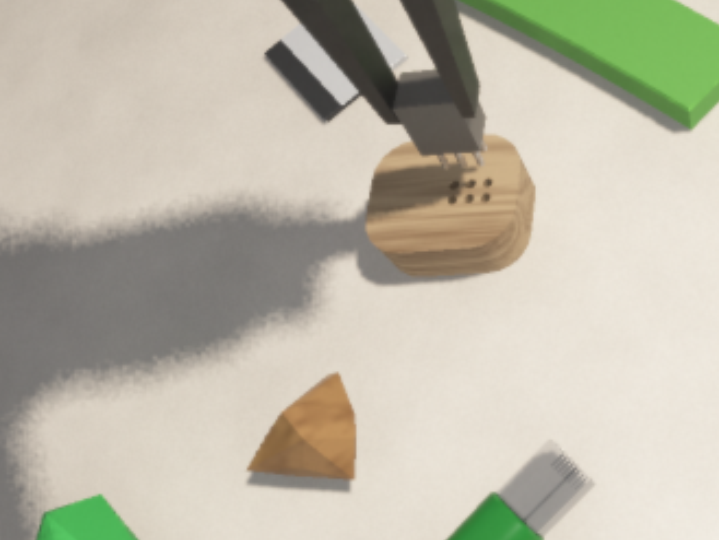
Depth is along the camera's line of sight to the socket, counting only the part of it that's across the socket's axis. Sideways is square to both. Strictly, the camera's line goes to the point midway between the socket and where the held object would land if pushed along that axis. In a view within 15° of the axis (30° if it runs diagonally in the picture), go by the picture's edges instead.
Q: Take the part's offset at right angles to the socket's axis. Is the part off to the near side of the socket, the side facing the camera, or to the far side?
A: far

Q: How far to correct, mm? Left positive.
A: 2.9 mm

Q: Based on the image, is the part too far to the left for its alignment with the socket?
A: No

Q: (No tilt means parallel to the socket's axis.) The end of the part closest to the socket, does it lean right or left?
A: It leans left.
